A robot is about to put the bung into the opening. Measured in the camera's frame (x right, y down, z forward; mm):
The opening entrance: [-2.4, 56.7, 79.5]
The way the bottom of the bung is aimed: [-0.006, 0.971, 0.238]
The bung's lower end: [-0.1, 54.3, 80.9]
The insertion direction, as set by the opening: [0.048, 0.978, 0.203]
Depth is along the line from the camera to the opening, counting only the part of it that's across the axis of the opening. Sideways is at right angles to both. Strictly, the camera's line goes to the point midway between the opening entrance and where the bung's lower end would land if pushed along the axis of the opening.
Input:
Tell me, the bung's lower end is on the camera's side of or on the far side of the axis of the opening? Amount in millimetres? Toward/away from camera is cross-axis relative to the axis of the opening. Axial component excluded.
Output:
Far side, 2 mm

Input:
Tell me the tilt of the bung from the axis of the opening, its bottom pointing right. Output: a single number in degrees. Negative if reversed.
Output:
-3

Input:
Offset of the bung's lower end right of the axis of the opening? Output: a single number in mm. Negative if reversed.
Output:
+3

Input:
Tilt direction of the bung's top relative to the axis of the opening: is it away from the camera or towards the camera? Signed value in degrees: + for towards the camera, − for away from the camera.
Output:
+2
